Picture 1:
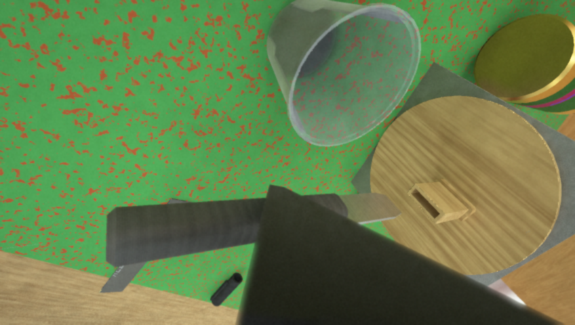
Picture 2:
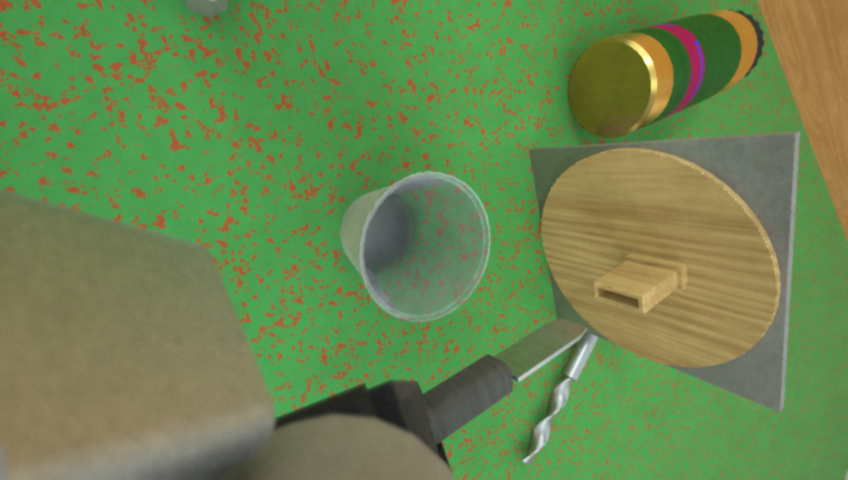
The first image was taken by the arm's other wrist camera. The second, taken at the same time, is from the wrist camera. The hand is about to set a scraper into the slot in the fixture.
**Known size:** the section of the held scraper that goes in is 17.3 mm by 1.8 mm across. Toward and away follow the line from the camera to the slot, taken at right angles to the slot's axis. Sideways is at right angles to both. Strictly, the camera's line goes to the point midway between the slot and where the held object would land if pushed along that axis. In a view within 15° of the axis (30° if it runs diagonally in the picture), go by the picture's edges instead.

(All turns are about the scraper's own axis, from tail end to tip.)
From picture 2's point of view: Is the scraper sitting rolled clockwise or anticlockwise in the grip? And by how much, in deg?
17° clockwise
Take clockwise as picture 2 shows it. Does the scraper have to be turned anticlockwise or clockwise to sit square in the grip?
Anticlockwise
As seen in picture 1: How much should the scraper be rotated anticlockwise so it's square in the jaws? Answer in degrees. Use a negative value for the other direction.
17
